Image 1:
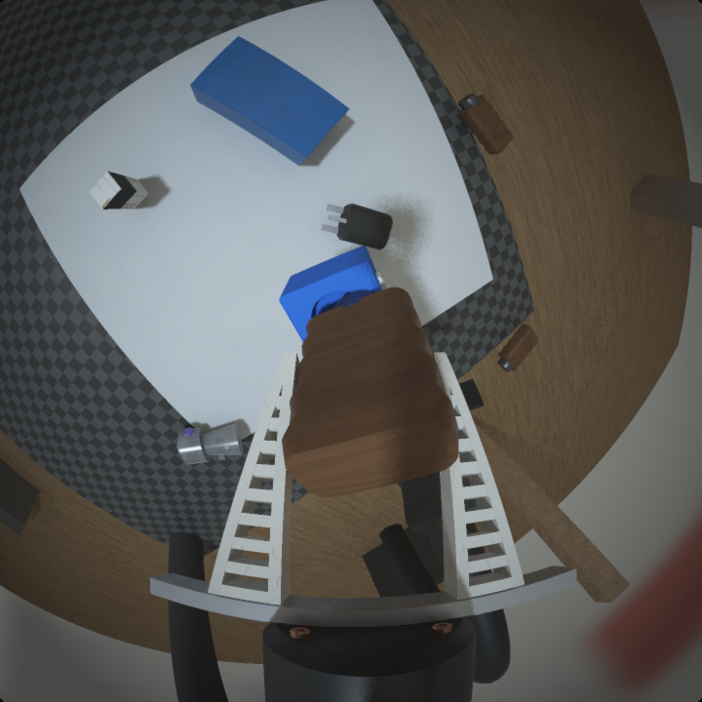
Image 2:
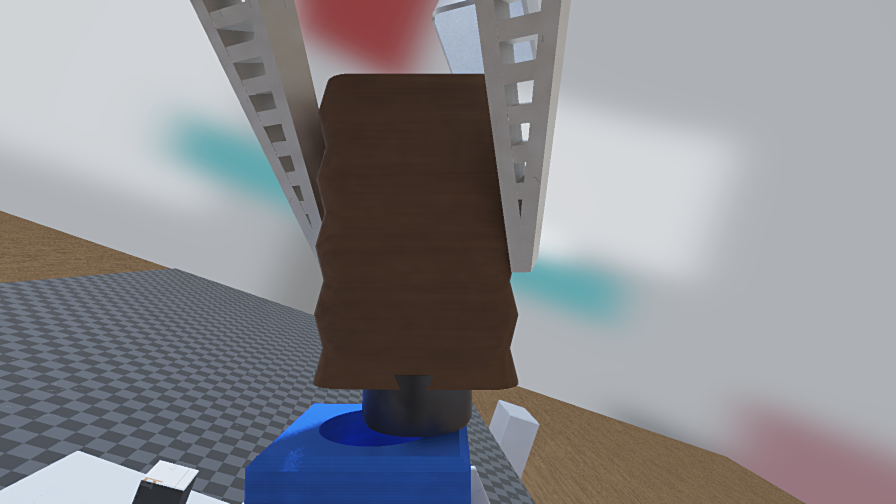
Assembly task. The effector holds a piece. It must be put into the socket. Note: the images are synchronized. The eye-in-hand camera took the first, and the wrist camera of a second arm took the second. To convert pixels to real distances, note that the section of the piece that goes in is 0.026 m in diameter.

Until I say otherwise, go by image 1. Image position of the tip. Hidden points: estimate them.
(361, 315)
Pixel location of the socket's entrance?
(341, 318)
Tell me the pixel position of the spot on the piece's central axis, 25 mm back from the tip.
(363, 346)
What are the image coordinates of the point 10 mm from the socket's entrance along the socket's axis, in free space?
(340, 329)
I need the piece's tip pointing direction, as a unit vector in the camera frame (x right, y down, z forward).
[-0.01, -0.56, 0.83]
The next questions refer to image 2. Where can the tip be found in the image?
(417, 418)
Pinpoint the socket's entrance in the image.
(378, 424)
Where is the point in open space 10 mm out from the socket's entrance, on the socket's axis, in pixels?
(379, 382)
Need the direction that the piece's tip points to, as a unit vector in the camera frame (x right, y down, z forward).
[0.00, 1.00, -0.05]
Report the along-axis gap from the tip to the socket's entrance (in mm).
2 mm
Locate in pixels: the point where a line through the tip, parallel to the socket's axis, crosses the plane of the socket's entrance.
(417, 426)
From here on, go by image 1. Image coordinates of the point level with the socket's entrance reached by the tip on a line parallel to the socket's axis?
(361, 314)
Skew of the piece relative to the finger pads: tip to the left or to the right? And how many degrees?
0 degrees
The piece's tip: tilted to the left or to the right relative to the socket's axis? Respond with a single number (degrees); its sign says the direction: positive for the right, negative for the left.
0
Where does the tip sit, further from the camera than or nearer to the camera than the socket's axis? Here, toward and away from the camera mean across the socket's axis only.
nearer
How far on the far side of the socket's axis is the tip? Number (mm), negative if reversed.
-2
